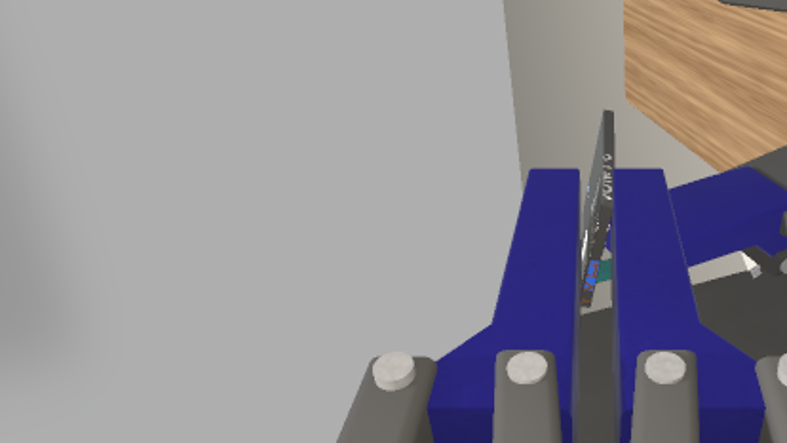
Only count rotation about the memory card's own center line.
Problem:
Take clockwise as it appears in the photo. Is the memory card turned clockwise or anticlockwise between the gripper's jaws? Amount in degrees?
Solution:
10° clockwise

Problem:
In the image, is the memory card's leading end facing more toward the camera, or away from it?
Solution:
Away

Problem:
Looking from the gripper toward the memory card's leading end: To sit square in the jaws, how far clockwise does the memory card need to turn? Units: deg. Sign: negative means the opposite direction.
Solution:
-10
